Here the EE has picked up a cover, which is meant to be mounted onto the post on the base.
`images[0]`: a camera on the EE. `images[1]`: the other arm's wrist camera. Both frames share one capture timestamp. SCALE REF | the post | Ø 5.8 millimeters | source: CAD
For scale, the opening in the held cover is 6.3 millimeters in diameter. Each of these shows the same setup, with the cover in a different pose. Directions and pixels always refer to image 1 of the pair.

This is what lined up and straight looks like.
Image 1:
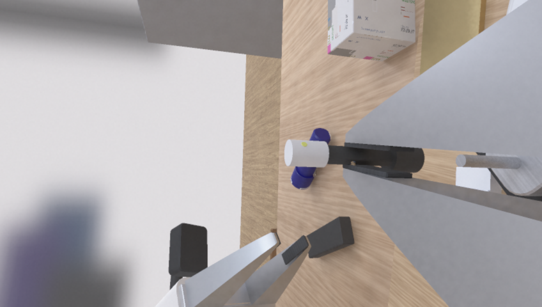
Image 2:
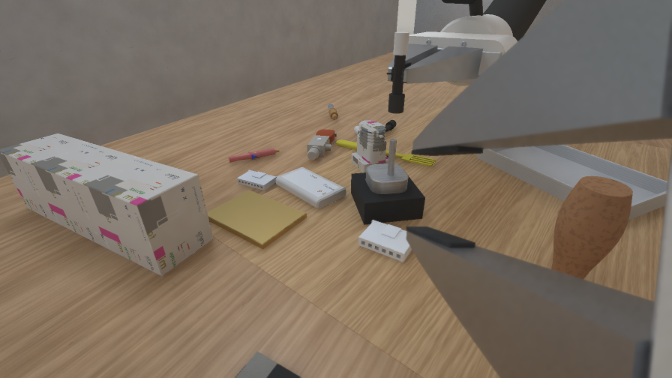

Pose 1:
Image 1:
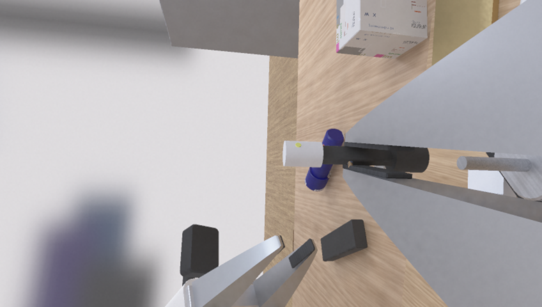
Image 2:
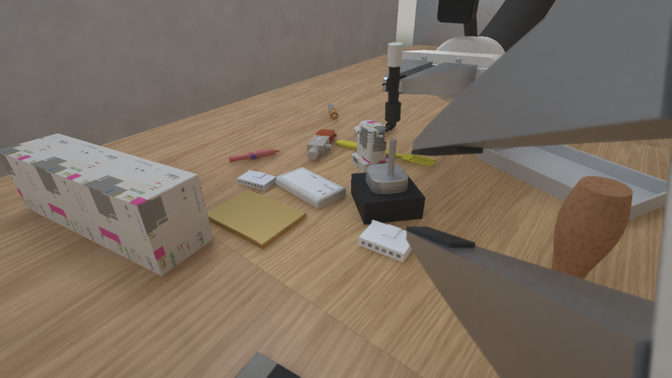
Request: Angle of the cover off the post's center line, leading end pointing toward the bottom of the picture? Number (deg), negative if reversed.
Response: 0

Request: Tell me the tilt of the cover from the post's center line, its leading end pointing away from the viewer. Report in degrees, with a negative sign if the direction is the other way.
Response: -6

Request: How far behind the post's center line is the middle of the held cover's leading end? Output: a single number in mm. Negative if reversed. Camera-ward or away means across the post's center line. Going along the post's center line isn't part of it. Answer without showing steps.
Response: 2

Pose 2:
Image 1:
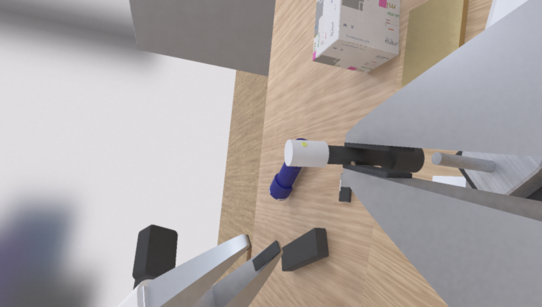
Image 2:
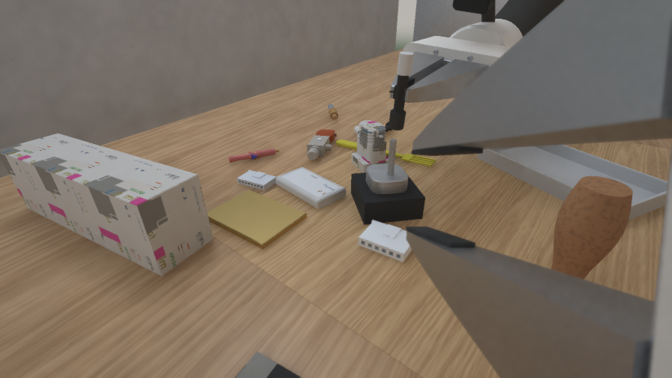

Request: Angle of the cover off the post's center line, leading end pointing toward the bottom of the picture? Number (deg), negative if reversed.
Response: -5

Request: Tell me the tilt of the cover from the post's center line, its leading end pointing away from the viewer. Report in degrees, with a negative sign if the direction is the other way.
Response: -2

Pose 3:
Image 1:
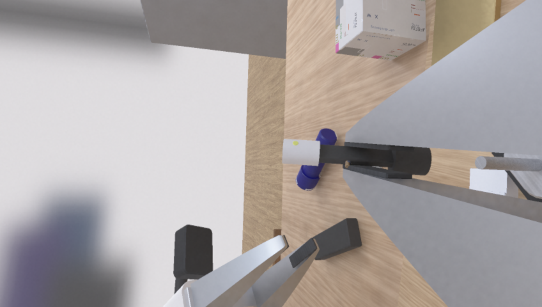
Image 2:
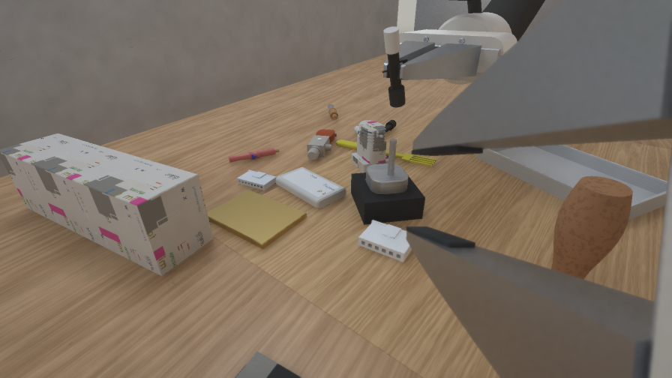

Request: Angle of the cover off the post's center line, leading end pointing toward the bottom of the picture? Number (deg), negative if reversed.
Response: 1

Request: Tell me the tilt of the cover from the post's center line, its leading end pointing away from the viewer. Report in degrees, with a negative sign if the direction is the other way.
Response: -19

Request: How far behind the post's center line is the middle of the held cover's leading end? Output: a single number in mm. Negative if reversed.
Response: -3

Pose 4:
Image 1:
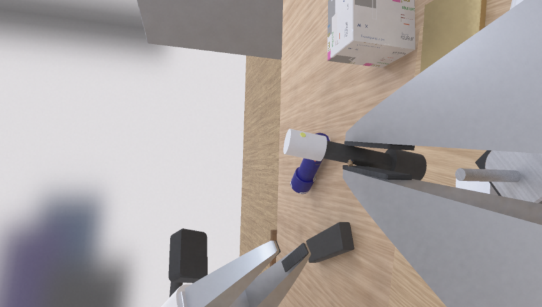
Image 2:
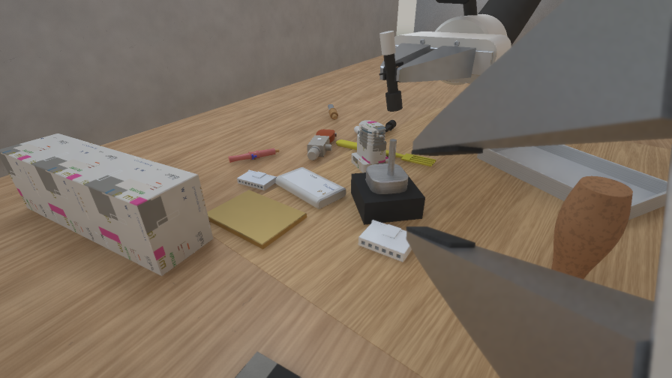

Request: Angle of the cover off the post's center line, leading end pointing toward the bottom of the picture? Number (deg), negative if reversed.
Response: 9

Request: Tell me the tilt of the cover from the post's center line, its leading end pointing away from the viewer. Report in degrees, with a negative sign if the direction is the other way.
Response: -6

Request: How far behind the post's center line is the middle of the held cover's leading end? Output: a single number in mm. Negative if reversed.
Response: -3

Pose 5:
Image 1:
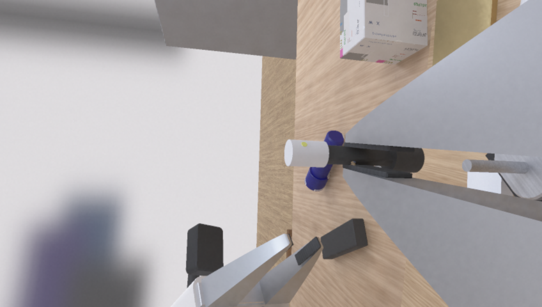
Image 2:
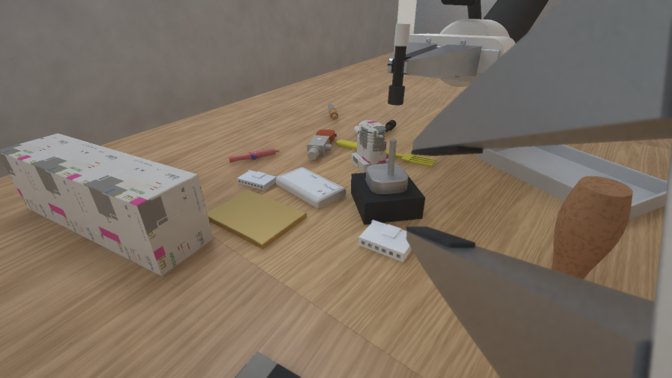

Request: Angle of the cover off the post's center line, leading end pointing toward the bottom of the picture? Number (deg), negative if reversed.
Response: 0

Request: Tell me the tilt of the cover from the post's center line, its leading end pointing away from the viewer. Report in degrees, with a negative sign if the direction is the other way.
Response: 3

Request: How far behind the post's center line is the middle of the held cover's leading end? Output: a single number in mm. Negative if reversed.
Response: -3
